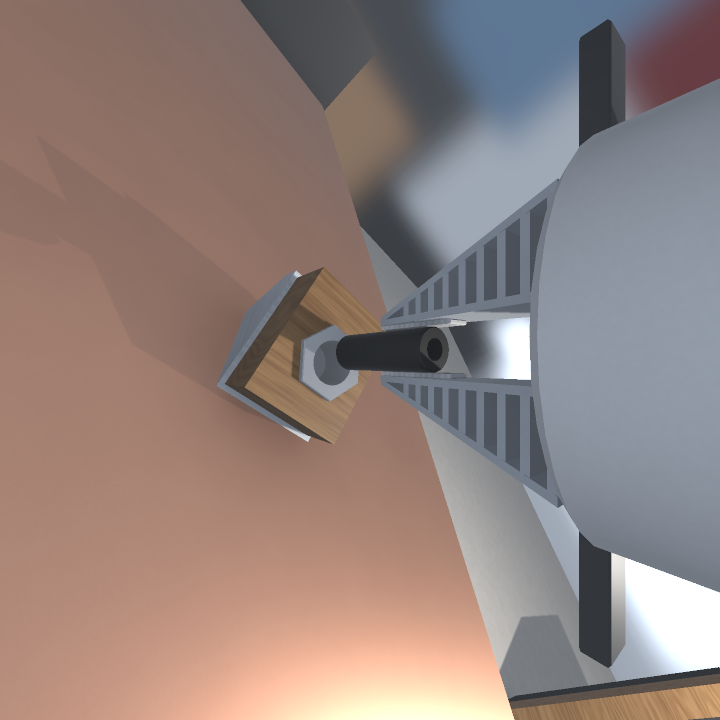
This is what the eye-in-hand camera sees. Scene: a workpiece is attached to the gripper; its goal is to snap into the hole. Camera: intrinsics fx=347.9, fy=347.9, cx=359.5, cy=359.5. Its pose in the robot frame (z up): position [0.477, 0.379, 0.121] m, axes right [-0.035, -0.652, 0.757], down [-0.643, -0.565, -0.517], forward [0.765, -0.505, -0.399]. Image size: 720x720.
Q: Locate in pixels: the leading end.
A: (350, 352)
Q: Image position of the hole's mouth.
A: (333, 362)
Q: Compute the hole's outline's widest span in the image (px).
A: 45 px
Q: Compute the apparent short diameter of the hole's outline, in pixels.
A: 38 px
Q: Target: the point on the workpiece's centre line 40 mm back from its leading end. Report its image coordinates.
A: (420, 349)
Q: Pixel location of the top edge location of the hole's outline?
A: (332, 340)
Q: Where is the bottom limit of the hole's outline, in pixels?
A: (333, 385)
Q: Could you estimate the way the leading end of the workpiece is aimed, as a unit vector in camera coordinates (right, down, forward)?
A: [-0.61, 0.01, 0.79]
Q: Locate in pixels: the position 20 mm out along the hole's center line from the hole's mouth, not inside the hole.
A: (362, 363)
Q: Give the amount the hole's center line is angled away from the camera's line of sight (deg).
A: 33.4°
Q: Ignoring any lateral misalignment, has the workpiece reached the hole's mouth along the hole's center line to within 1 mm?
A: No
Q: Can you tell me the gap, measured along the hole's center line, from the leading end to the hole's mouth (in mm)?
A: 3 mm
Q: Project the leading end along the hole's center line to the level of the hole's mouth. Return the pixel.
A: (346, 352)
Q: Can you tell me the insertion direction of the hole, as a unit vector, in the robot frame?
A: [0.63, 0.00, -0.78]
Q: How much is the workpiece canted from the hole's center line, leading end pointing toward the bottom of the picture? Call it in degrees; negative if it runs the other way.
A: 0.3
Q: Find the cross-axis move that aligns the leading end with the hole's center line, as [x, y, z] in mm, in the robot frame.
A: [-5.8, 3.1, -4.7]
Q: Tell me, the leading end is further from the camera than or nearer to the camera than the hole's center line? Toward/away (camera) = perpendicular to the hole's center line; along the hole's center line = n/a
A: Further
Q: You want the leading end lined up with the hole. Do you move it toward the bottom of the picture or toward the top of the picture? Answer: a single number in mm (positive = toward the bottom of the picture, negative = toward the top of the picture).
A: 4
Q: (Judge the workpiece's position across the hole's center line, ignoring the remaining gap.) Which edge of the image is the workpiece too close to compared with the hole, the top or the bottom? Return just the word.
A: top
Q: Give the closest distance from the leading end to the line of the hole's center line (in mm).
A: 8 mm
